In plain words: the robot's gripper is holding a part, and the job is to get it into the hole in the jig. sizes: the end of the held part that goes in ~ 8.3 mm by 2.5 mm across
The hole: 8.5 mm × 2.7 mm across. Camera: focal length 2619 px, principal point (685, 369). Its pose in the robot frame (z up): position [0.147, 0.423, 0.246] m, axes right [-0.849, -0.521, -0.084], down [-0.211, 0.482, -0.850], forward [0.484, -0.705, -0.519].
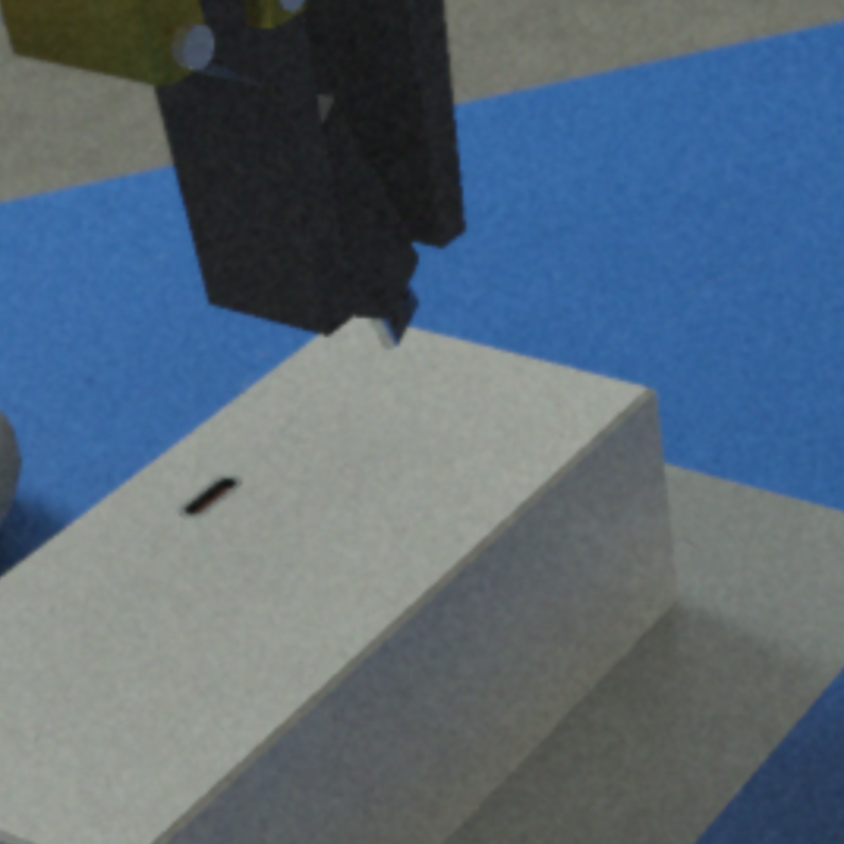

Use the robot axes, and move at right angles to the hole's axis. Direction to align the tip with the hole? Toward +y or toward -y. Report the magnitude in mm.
+y, 18.2 mm
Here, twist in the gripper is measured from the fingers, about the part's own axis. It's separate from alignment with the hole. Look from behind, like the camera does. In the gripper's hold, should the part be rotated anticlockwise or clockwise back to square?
It should be rotated clockwise by 8 degrees.
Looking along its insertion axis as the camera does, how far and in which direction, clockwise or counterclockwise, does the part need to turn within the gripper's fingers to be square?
It needs to turn 8° clockwise in the fingers.
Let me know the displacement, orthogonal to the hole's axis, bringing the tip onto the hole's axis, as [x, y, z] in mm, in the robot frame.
[19.7, 18.2, 0.0]
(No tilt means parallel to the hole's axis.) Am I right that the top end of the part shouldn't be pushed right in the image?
No
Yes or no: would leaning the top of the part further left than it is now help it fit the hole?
no
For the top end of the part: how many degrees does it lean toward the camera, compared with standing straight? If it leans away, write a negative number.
+16°
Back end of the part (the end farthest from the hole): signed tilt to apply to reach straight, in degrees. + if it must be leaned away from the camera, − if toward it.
16°
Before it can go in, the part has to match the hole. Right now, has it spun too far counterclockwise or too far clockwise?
counterclockwise
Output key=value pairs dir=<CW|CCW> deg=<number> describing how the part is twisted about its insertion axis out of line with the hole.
dir=CCW deg=8
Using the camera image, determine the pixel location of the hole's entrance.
(210, 496)
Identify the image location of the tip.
(401, 323)
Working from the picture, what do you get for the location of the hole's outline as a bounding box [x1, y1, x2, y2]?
[184, 478, 236, 515]
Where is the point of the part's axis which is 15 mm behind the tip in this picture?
(357, 244)
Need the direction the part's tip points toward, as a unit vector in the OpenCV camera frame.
[0.27, 0.61, 0.74]
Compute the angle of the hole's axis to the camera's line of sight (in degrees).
58°
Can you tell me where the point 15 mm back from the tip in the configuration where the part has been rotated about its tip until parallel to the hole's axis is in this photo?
(383, 215)
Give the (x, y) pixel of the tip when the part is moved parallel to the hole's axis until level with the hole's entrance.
(423, 458)
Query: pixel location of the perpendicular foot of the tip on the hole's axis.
(181, 361)
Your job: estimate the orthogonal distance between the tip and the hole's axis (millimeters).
26.8 mm
